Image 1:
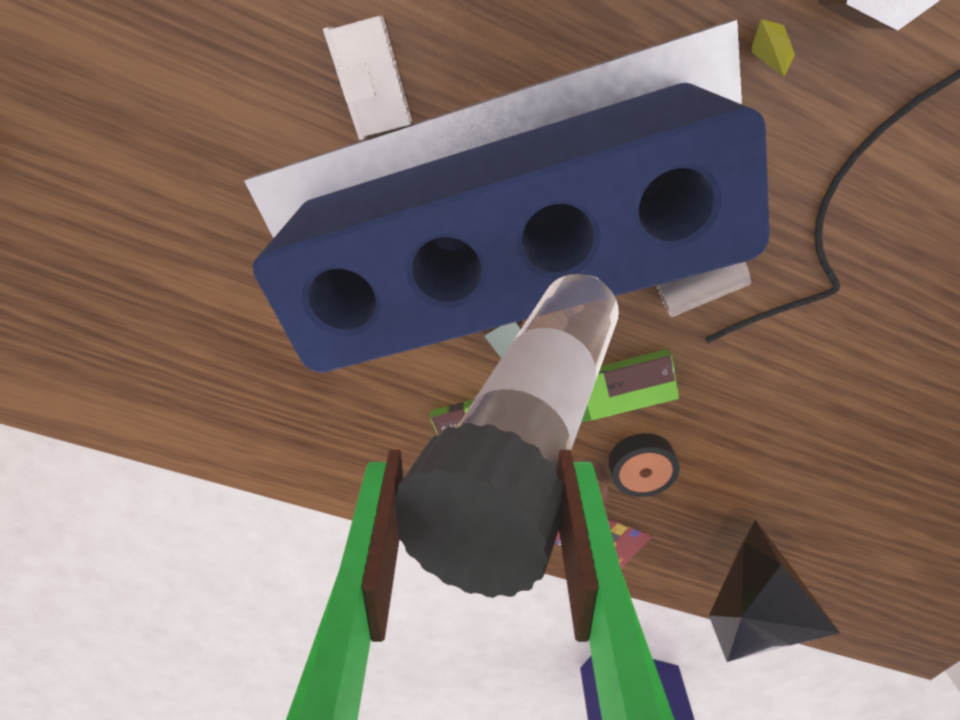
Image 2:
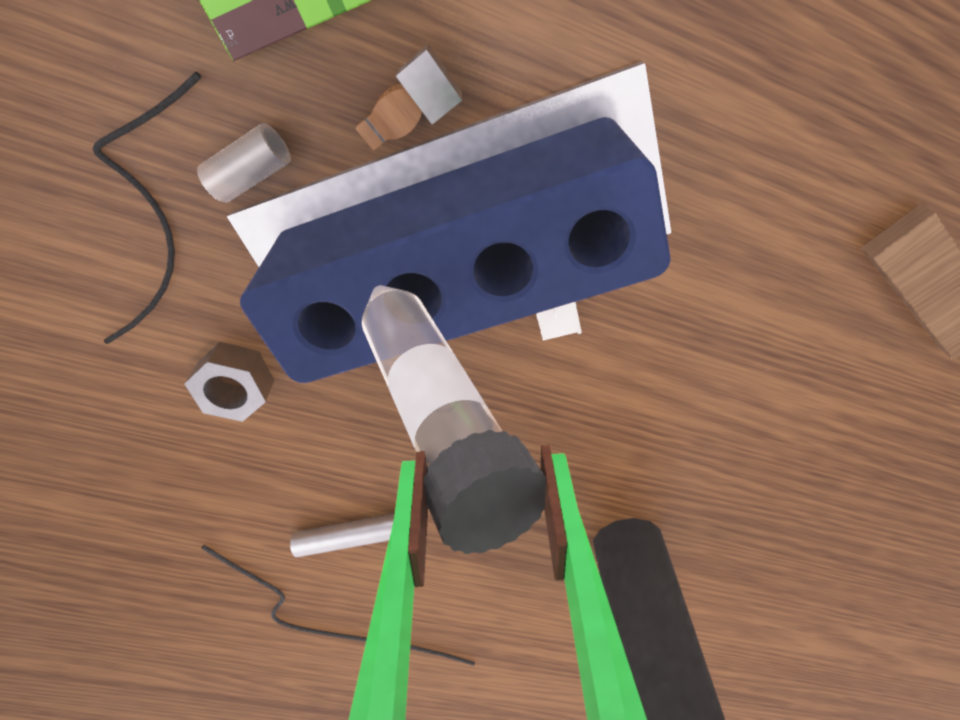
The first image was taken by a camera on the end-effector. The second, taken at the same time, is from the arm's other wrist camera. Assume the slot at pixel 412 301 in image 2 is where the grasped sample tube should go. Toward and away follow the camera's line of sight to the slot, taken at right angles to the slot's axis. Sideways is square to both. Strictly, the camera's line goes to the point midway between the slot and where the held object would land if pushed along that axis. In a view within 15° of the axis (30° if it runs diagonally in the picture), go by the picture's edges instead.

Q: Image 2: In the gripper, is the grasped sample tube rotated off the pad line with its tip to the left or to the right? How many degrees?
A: left, 20°
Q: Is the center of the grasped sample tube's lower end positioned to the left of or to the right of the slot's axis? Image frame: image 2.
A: left
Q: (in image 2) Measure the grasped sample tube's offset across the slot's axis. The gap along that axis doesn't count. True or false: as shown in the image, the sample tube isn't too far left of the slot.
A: False
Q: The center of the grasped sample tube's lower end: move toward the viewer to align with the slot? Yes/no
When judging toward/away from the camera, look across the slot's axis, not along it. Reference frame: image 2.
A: no
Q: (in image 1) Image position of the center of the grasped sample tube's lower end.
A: (592, 284)
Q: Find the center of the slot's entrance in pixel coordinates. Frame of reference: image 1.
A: (558, 241)
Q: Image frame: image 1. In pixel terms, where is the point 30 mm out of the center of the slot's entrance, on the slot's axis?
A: (570, 277)
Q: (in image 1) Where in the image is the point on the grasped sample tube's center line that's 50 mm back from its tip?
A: (556, 355)
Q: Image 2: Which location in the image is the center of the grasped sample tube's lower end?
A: (379, 292)
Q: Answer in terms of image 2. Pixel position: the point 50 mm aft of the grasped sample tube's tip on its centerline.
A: (417, 362)
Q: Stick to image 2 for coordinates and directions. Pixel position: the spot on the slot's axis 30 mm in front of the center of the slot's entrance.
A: (407, 341)
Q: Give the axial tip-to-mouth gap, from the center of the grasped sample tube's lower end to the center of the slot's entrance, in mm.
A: 10.9 mm
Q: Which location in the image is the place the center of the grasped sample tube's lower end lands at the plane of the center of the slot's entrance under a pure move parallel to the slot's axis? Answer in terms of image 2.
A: (382, 279)
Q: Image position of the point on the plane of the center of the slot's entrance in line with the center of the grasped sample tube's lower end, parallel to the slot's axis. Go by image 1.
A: (587, 271)
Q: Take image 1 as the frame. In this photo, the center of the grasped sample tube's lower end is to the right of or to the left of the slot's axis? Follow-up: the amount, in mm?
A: right, 5.7 mm
